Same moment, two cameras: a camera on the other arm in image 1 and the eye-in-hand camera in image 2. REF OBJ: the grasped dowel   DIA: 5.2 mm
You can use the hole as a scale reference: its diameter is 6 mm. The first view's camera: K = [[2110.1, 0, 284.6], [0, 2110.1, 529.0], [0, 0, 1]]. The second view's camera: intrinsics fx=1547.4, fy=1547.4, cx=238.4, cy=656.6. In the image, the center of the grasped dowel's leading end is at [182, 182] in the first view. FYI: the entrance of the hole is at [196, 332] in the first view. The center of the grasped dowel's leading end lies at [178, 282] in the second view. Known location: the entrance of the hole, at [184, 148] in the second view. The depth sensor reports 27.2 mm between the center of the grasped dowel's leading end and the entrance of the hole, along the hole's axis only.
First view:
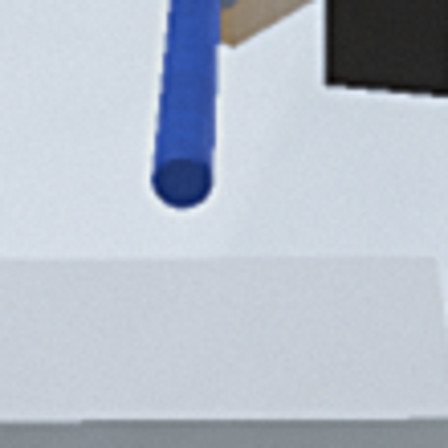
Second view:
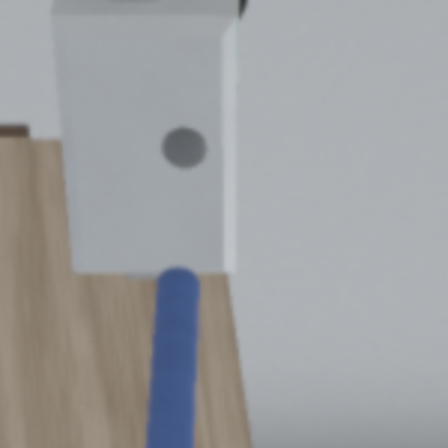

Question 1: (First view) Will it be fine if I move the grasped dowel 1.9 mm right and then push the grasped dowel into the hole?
Yes. It's already straight, so go ahead.
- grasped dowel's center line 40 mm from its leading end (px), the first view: [193, 21]
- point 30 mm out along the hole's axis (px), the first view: [206, 168]
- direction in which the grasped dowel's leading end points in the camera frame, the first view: [0.01, 0.54, -0.84]
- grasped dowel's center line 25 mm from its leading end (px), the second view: [171, 418]
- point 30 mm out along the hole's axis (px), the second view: [177, 283]
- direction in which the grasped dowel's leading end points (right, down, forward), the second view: [0.01, -0.75, 0.66]
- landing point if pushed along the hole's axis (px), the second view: [184, 161]
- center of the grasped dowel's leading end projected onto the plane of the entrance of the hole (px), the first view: [169, 333]
